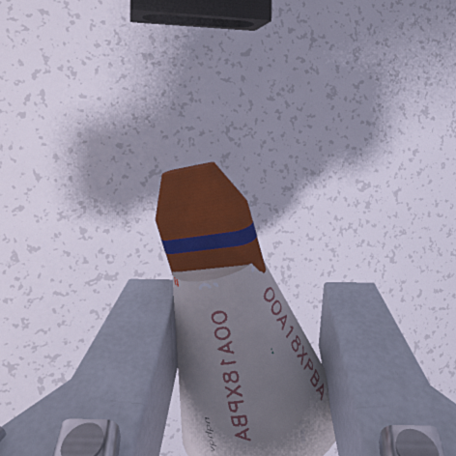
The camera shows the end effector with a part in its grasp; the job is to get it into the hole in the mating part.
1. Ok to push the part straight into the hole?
Not yet. Swing the part's tail end 16 deg left and 2 deg to the near side, pivoting on its tip. Turn it 34 deg clockwise, as seen from its tail end. Move the part 2 mm right and 1 mm to the near side. Then push it straight in.

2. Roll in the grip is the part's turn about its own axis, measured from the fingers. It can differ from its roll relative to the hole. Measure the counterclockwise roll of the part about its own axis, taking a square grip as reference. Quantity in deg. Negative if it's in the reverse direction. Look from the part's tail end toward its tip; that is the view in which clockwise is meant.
+16

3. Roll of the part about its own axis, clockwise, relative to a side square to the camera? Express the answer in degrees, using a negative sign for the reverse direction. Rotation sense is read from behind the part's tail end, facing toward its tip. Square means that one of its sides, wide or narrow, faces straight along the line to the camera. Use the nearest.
-29

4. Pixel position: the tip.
(187, 168)

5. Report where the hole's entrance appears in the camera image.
(200, 21)

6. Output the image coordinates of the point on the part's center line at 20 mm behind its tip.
(218, 274)

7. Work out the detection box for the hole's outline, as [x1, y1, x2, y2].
[142, 14, 254, 27]

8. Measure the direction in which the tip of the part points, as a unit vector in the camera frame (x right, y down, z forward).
[-0.26, -0.96, -0.15]

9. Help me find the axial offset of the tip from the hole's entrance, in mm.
24

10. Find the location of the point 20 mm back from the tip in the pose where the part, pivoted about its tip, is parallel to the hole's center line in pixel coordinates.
(187, 281)

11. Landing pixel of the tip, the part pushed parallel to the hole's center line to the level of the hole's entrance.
(187, 22)
